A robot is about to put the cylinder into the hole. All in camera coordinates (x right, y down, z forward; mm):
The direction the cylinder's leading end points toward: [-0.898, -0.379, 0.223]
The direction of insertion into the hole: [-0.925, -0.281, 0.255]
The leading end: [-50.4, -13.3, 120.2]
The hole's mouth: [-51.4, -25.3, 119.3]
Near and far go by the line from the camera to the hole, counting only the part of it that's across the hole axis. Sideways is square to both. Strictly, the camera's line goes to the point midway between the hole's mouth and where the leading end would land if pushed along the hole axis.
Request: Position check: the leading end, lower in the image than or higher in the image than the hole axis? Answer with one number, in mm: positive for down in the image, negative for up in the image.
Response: 11.3
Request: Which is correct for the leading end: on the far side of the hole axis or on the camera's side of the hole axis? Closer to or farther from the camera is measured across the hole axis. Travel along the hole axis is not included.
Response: far side
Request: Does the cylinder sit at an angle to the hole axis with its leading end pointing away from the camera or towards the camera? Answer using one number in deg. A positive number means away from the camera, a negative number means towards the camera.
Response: -2
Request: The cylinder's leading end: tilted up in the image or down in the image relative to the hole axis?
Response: up
